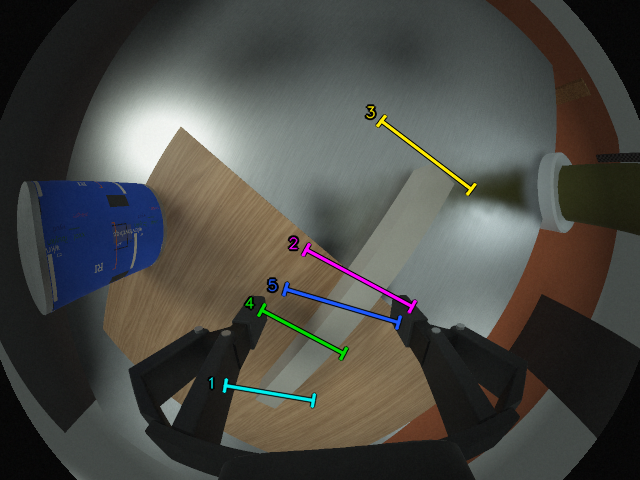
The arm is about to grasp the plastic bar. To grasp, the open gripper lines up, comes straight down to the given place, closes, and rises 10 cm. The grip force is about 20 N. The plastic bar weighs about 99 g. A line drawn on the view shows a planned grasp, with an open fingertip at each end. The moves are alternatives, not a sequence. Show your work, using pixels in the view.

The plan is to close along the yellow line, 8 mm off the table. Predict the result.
Open fingertips: [381, 121] and [471, 189]
Way in: clear.
Between the pads: nothing. They close 6 mm to the side of it.
Answer: The fingers miss it, and close on air.

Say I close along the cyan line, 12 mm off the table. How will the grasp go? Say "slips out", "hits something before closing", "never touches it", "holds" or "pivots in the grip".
Open fingertips: [225, 385] and [313, 400]
Way in: clear.
The fingers overlap it by 15 mm from their tips.
They meet a corner or a slope.
That's too steep for friction to hold.
Answer: slips out
